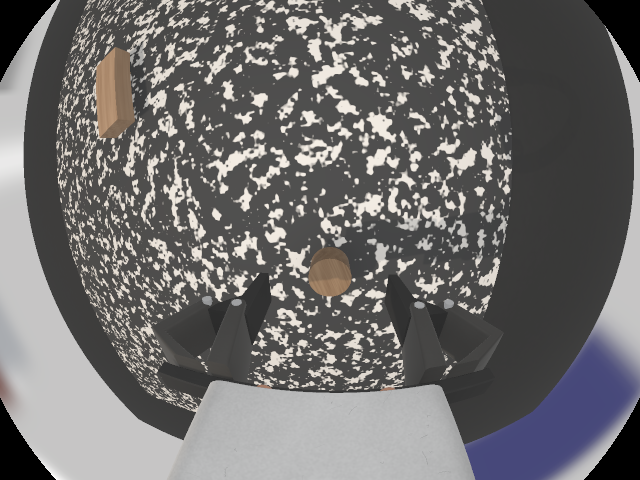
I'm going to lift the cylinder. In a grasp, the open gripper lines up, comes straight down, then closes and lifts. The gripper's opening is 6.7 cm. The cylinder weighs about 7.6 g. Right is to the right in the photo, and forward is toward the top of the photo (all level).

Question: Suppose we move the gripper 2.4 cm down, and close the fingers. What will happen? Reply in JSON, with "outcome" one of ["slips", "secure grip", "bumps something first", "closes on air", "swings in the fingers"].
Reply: {"outcome": "secure grip"}

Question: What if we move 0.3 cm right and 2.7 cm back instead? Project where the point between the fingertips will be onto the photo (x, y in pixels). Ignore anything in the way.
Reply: (331, 326)

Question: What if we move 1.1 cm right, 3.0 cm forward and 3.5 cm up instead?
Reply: (358, 269)

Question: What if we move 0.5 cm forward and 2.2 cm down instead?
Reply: (328, 265)
